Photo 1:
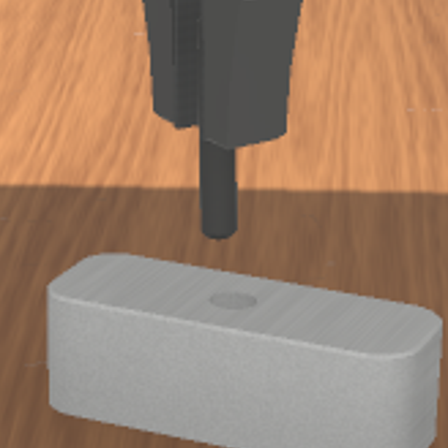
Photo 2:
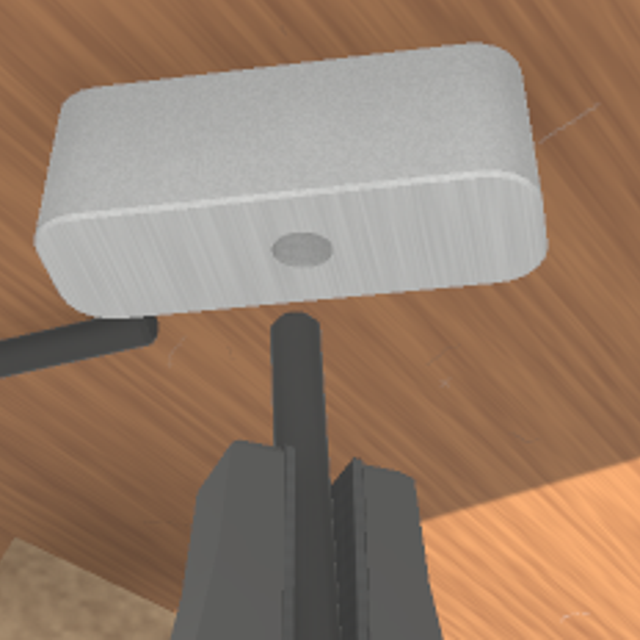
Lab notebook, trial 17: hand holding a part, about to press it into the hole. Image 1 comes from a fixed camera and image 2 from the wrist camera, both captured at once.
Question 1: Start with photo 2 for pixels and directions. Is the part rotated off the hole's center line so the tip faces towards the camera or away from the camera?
towards

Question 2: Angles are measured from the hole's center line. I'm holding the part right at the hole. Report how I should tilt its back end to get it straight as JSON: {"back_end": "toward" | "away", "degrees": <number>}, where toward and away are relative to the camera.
{"back_end": "toward", "degrees": 2}

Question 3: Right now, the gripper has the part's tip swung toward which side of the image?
Left

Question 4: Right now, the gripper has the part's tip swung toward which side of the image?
Left

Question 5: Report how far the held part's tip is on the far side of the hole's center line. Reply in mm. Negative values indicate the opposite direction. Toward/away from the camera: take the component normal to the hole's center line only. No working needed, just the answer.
-4.7

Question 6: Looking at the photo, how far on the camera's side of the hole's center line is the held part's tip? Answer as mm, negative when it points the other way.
4.7

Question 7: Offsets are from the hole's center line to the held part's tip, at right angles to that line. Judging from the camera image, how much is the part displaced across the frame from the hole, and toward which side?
0.7 mm toward the left
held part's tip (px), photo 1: [219, 236]
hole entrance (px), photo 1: [233, 300]
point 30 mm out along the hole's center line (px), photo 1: [238, 84]
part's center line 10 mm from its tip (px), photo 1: [218, 161]
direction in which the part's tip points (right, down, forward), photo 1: [0.01, 0.91, 0.42]
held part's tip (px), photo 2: [294, 320]
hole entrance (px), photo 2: [302, 250]
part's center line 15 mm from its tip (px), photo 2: [302, 482]
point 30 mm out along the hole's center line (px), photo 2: [299, 556]
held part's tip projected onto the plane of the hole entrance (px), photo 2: [296, 223]
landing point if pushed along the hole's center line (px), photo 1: [217, 312]
